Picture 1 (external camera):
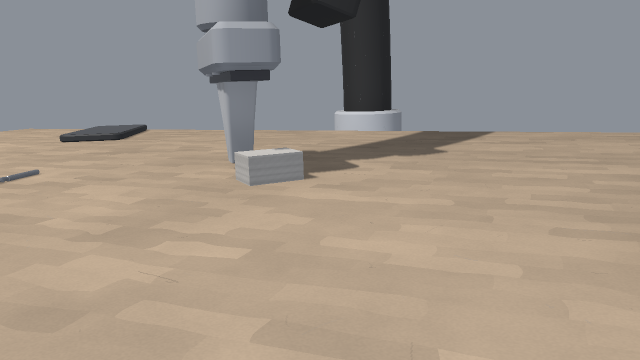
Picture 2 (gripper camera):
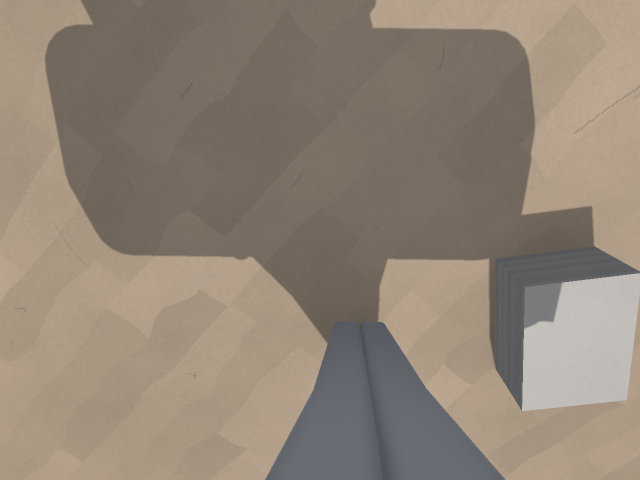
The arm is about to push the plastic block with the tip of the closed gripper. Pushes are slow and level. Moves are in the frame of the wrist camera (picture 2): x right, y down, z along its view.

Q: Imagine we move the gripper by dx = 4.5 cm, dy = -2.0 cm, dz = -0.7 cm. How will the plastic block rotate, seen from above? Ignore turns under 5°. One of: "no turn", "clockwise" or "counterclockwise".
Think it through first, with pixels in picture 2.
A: The push goes from (358, 344) to (544, 270).
In picture 2, it goes mostly right.
The center of mass is at (558, 327). Projected to the push's height, it's at (551, 319).
The push's line passes above the center of mass.
Pushing right, above the center of mass, turns it clockwise.
Answer: clockwise

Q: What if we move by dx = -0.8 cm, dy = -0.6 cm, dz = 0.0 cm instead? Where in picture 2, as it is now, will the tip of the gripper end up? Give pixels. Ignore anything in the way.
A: (326, 320)

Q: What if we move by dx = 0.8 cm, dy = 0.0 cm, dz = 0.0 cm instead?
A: (387, 344)
